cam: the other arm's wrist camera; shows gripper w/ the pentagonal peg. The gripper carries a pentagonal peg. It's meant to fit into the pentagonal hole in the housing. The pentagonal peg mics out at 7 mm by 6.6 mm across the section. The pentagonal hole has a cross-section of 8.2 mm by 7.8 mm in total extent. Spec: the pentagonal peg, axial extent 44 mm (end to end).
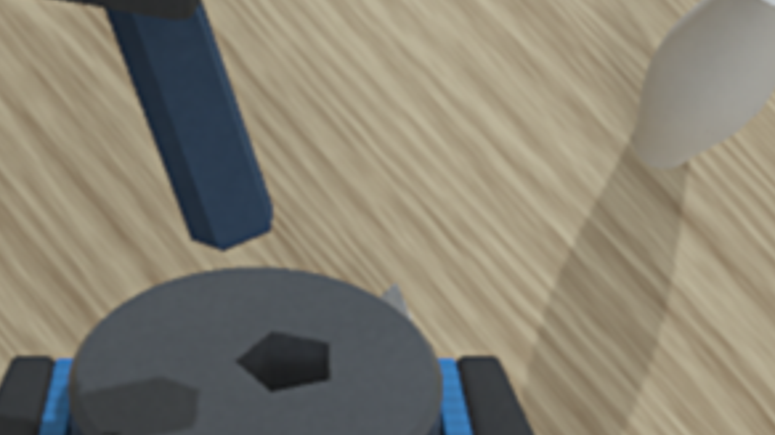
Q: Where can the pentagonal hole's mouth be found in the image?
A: [287, 360]
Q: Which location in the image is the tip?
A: [237, 231]
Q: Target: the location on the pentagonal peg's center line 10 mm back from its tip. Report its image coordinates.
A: [195, 113]
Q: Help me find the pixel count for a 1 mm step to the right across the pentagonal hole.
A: 12.1
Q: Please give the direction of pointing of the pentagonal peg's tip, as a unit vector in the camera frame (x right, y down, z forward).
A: [0.31, 0.84, 0.45]
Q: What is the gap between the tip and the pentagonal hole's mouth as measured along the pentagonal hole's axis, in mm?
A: 12.8 mm
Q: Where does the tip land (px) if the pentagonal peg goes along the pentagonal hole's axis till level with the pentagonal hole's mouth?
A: [238, 363]
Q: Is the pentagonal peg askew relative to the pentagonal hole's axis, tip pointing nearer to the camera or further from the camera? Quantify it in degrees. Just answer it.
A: nearer, 9°
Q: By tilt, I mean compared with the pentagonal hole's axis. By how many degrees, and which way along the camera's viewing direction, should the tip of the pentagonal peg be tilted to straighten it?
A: 9° away from the camera
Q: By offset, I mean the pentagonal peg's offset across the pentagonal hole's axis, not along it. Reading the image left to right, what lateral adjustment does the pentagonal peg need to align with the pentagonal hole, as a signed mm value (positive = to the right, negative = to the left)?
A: +4.0 mm
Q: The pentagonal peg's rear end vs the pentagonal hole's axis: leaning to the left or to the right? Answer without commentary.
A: left
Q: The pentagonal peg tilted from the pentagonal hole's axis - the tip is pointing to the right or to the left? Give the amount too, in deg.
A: right, 18°
